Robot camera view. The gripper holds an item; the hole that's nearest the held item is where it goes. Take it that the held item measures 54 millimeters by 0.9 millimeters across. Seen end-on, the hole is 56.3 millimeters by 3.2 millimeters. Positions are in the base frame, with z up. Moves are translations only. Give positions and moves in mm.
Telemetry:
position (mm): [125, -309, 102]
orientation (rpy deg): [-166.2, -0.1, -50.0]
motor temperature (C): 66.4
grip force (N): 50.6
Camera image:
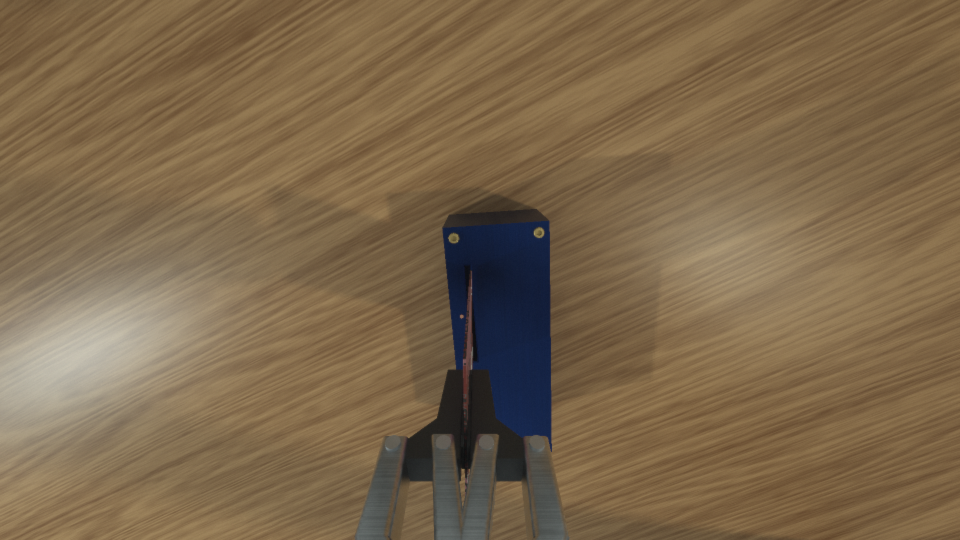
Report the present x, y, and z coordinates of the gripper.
[125, -309, 102]
